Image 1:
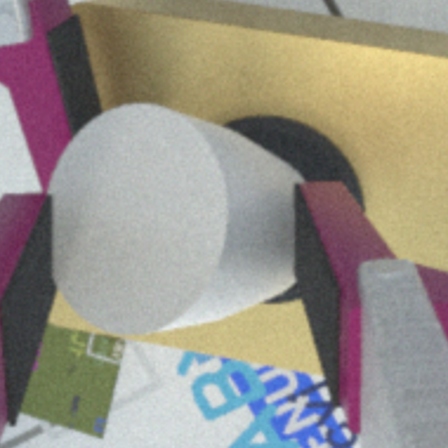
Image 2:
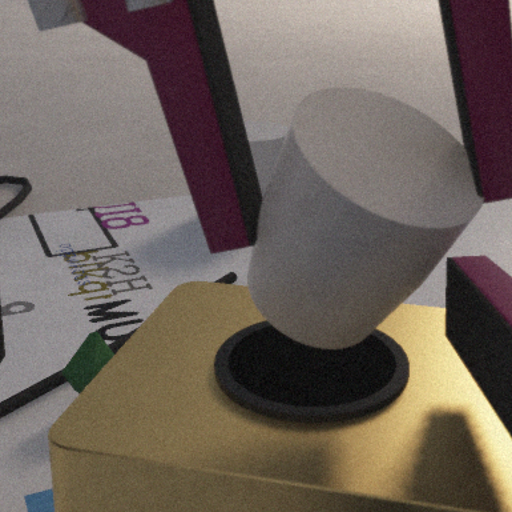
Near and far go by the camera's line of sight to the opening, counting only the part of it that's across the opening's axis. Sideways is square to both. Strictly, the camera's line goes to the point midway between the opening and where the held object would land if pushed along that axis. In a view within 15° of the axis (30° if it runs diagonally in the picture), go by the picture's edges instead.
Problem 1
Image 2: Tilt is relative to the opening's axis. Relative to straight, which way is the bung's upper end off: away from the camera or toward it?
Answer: Its upper end is off toward the camera.

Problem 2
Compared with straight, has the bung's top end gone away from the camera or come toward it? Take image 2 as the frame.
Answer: Toward

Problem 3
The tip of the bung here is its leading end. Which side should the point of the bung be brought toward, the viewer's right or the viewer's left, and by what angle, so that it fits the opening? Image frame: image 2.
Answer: The viewer's right, 20°

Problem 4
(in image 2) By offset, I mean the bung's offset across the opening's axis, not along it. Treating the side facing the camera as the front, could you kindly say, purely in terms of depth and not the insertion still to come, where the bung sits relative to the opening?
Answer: In front of it

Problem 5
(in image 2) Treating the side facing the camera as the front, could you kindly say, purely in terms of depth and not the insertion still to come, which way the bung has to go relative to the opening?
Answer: Toward the back

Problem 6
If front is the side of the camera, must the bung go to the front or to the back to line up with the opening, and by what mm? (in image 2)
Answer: To the back, 2.2 mm.
